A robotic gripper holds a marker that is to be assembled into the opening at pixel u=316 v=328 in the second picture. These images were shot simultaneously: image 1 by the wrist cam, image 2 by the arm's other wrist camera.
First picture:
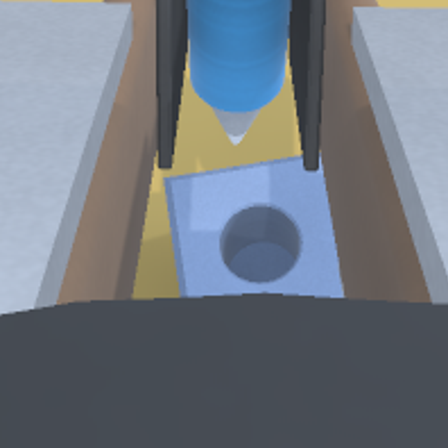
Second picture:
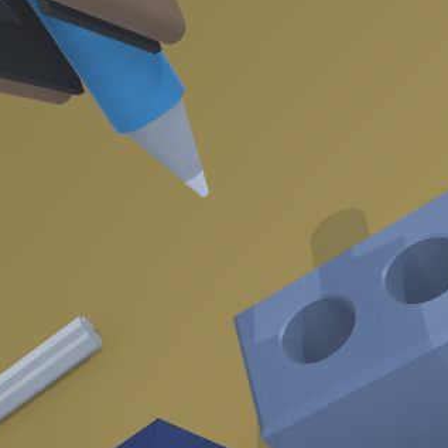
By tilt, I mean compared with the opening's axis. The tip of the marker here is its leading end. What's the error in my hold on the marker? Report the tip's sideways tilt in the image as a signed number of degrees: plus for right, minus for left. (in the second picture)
-7°

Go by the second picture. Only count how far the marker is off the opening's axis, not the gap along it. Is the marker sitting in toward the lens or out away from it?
out

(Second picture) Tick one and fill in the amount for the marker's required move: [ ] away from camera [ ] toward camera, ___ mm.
Toward camera, 9.9 mm

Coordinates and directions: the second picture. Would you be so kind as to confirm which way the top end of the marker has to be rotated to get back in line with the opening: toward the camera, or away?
Toward
